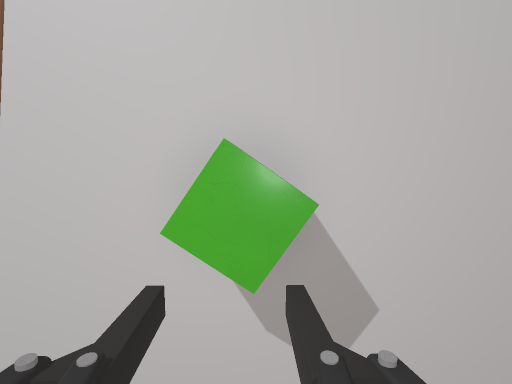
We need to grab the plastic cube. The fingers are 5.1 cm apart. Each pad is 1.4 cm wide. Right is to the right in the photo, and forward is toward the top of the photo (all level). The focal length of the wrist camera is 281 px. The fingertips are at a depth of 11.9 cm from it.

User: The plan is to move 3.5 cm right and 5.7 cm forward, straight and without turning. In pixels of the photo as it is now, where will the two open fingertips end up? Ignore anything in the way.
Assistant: (248, 164) and (376, 165)

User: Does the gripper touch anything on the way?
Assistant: No
